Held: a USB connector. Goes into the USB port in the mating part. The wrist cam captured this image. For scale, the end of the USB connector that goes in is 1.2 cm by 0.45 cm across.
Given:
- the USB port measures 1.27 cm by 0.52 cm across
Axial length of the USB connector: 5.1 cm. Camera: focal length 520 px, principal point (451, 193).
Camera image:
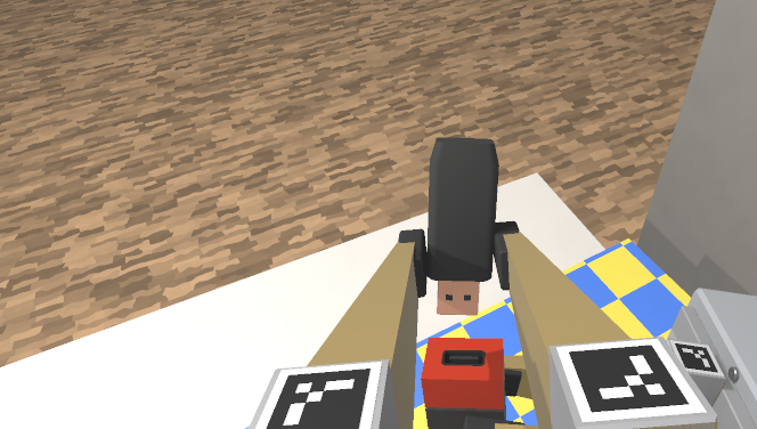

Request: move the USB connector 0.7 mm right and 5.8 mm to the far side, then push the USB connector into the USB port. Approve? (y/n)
No. Tilt the USB connector's rear end 7° left and 12° to the near side, pivoting on its tip. Roll it 7° clockwise, as seen from its rear end. Then make that move, and guide it straight in.
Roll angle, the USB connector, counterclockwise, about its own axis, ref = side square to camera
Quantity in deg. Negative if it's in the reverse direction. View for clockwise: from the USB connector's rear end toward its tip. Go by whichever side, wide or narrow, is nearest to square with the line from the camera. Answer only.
3
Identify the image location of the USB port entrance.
(463, 357)
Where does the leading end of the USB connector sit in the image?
(457, 311)
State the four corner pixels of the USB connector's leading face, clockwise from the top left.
(436, 307), (476, 308), (477, 315), (436, 314)
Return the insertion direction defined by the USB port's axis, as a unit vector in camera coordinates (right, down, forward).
[0.08, 0.88, 0.47]
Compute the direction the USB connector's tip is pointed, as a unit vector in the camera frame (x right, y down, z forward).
[-0.04, 0.96, 0.27]
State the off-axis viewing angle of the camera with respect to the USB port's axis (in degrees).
45°
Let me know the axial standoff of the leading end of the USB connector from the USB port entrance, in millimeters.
24.7 mm
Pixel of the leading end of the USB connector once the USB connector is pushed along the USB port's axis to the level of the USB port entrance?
(462, 371)
